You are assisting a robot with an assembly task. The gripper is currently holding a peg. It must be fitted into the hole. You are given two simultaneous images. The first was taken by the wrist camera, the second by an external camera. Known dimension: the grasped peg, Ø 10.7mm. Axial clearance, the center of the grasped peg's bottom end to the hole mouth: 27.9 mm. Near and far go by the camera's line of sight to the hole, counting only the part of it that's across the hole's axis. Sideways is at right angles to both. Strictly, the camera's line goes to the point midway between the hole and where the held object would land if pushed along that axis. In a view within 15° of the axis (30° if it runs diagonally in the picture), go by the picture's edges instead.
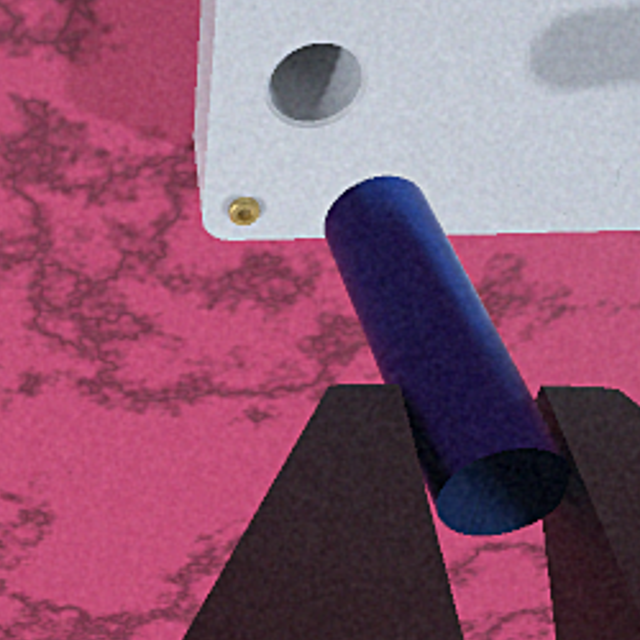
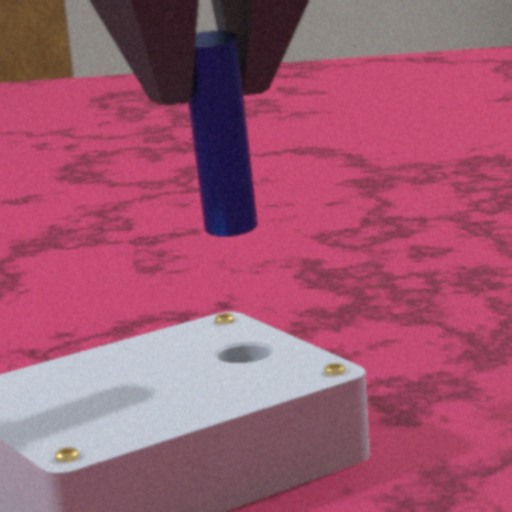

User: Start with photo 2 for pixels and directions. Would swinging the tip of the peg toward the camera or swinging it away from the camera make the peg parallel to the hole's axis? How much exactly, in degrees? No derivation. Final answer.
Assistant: Toward, 7 degrees

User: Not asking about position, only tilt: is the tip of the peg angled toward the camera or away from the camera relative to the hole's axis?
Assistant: Away

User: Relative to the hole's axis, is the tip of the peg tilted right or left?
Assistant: Right

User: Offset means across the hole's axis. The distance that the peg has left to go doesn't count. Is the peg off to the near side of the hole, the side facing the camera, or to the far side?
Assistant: near

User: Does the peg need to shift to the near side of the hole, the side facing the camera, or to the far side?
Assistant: far
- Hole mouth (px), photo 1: (315, 86)
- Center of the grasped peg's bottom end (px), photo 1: (375, 219)
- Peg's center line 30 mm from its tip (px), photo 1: (471, 424)
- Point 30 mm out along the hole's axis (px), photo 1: (354, 251)
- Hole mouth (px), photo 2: (243, 352)
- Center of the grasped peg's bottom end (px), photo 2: (231, 226)
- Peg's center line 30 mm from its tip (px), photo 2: (213, 79)
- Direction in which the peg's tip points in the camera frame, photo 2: [0.08, 0.88, 0.47]
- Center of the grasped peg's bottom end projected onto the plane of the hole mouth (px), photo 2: (242, 357)
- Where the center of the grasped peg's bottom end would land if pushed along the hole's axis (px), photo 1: (335, 67)

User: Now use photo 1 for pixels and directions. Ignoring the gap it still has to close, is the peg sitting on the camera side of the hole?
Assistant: Yes
